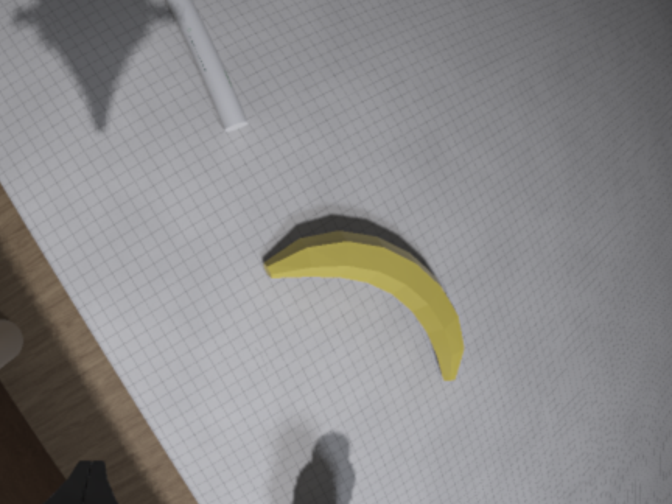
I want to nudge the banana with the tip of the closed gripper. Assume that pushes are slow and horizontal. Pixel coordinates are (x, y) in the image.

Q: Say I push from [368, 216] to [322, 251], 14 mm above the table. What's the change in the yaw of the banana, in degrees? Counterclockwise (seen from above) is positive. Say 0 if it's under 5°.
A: 13
